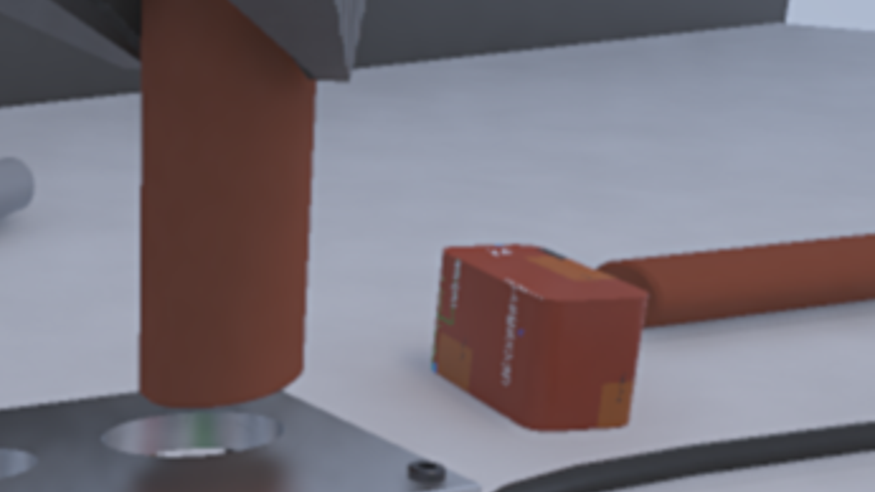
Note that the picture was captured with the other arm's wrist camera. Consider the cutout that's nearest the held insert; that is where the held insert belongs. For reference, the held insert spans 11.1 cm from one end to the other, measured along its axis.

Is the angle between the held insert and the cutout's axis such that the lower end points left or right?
Right
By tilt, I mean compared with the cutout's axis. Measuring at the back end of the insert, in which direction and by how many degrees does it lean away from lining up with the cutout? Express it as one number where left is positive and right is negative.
+2°
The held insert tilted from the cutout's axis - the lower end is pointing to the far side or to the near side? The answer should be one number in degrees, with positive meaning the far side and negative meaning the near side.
1
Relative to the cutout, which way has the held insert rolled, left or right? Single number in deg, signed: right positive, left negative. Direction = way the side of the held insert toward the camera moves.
16
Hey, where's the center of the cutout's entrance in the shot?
(194,433)
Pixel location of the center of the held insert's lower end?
(222,385)
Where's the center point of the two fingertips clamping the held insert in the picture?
(249,18)
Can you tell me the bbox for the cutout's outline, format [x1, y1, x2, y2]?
[103, 412, 285, 455]
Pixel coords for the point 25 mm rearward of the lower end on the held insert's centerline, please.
(226,218)
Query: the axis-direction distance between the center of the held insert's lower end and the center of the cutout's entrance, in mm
7
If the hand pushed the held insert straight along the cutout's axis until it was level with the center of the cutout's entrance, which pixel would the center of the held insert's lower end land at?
(219,431)
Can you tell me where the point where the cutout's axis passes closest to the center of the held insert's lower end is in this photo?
(197,387)
